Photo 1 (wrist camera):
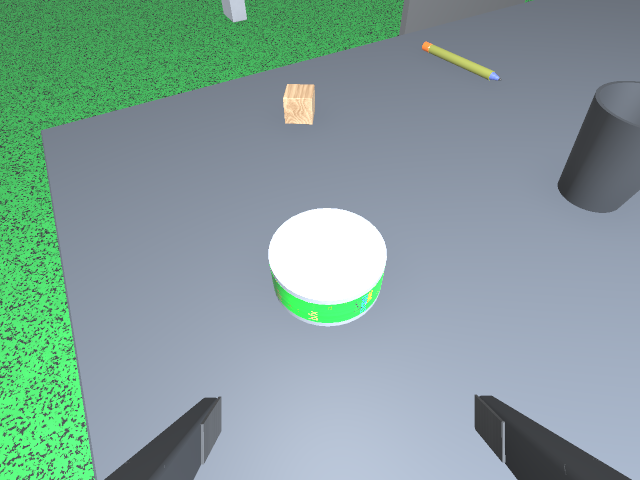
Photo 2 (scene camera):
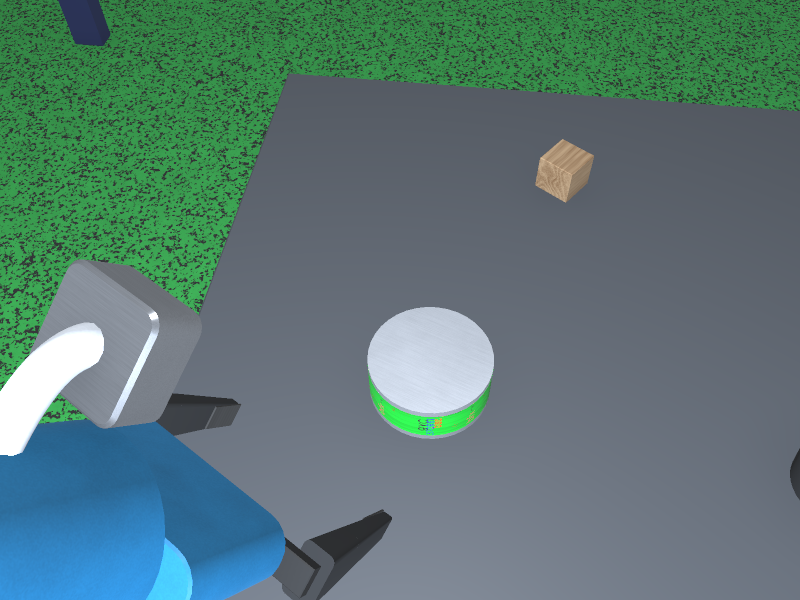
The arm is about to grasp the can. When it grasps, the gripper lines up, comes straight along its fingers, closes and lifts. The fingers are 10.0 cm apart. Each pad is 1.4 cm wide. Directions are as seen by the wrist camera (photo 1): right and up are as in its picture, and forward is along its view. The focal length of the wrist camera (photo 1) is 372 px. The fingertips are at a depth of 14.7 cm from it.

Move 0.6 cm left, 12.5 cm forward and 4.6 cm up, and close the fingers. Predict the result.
It's held firmly, and lifts cleanly.

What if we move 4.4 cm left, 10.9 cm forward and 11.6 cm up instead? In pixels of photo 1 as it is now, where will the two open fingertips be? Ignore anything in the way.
(199, 171) and (344, 169)

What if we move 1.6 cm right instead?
(261, 412) and (514, 411)
